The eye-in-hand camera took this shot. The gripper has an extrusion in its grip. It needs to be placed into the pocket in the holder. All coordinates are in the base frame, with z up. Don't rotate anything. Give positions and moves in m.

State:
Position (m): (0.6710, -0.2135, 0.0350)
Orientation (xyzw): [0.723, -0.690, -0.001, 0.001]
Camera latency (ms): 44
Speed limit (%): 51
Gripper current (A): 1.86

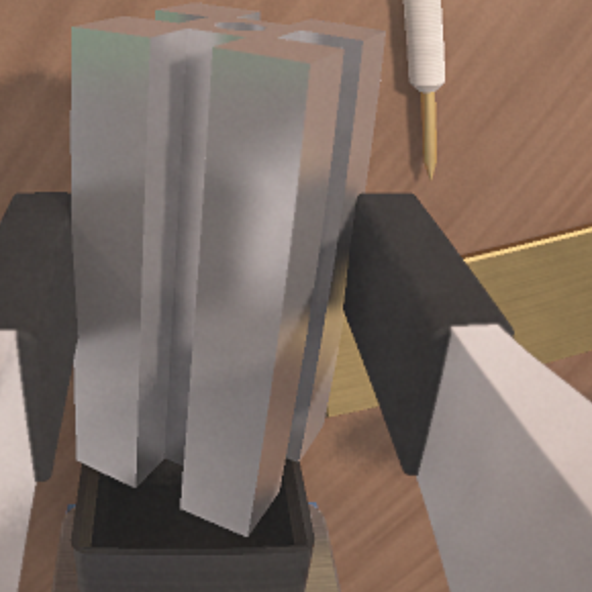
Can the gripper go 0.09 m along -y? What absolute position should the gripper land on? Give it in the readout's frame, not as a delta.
(0.6710, -0.3035, 0.0350)
